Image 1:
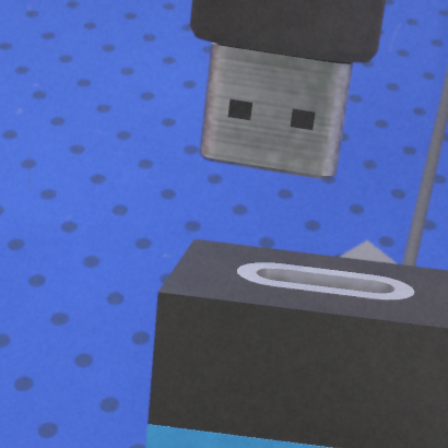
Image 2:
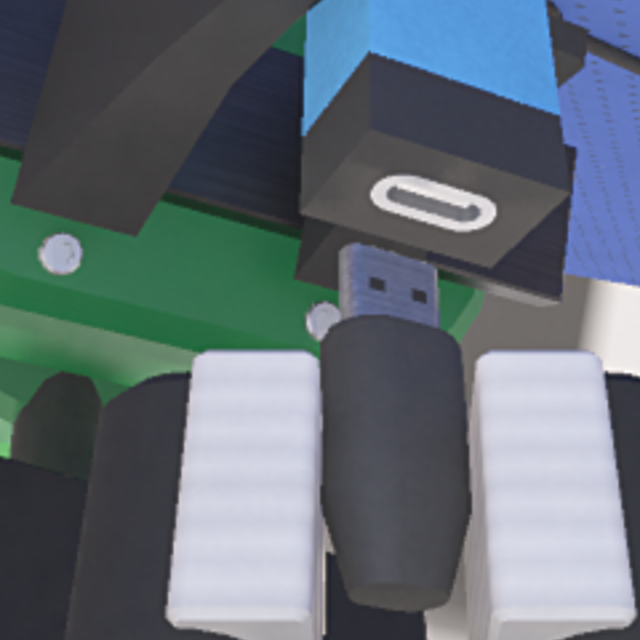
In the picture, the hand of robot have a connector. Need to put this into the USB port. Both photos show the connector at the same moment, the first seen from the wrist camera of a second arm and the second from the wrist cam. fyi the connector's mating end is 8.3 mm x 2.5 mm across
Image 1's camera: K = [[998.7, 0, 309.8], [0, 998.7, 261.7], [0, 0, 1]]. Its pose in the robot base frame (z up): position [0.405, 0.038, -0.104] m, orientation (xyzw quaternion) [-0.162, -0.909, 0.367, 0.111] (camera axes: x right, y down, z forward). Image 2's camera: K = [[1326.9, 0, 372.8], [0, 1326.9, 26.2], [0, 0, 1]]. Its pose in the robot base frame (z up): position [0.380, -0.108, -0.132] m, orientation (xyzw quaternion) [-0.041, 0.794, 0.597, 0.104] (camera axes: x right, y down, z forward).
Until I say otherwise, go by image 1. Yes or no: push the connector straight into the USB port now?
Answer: No. Twist the connector 3° anticlockwise, as seen from its back end. Shift the connector 4 mm to the right. Then guide it straight in.

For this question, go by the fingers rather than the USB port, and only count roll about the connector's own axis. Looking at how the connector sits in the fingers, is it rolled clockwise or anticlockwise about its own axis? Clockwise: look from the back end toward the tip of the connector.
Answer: Clockwise
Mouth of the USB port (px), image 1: (325, 281)
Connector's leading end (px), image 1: (267, 167)
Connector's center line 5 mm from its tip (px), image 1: (278, 83)
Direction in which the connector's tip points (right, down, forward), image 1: [-0.14, 0.95, 0.29]
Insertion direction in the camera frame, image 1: [-0.11, 0.96, 0.26]
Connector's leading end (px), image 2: (388, 259)
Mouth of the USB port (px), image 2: (434, 203)
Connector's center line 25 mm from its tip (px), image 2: (399, 595)
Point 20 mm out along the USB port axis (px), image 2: (445, 434)
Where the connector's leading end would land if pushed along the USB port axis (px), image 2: (387, 189)
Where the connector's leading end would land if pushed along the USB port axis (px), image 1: (256, 272)

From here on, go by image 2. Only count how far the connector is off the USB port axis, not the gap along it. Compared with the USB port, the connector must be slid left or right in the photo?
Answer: Right

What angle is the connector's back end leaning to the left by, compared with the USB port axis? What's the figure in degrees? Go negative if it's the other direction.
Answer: -1
